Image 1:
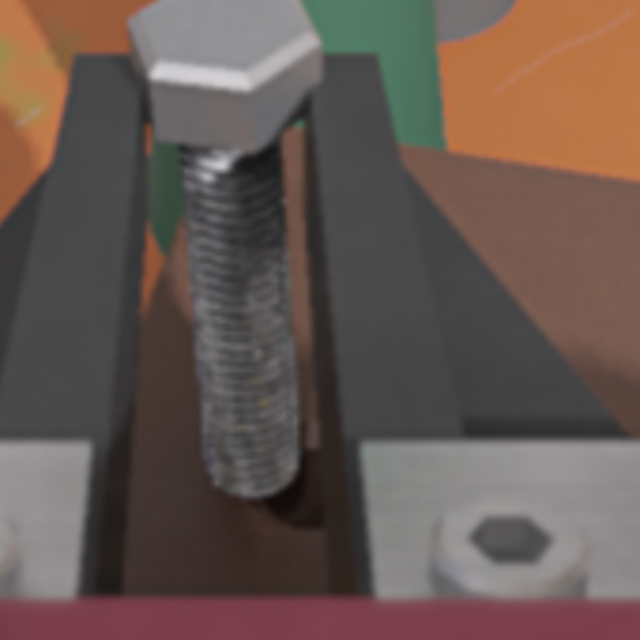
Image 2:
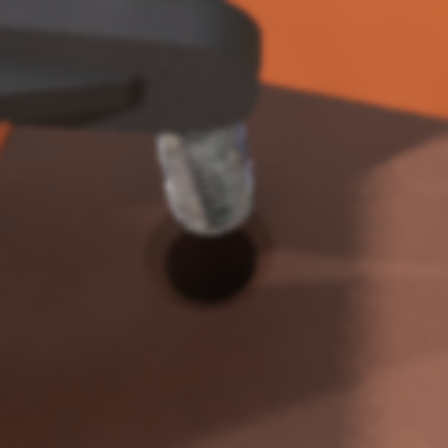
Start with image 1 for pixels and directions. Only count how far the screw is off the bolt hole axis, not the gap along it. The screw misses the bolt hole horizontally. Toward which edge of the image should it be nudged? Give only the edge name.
right

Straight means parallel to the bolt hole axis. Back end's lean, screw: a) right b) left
b
